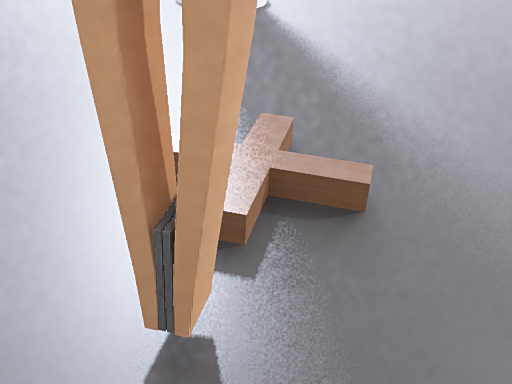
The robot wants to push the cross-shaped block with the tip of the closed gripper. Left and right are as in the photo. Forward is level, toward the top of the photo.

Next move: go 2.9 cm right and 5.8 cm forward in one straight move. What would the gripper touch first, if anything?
The cross-shaped block
